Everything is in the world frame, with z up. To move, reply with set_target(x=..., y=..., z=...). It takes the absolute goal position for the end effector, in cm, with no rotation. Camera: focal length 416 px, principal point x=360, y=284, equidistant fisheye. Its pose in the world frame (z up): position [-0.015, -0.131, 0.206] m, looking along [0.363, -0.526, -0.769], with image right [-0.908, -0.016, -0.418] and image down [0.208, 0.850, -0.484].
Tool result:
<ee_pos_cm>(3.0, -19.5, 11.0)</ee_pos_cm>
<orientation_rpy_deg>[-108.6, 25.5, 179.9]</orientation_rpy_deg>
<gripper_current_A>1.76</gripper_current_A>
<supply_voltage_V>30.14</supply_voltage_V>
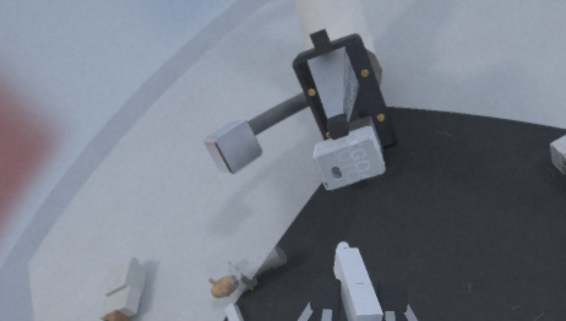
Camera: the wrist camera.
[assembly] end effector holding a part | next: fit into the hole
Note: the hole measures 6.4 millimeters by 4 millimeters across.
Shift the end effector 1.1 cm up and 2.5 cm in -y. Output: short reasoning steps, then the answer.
Now at (3.0, -19.5, 11.0)
Move by (0.0, -2.5, 1.1)
x: 3.0 + 0.0 = 3.0
y: -19.5 - 2.5 = -22.0
z: 11.0 + 1.1 = 12.1
Answer: set_target(x=3.0, y=-22.0, z=12.1)
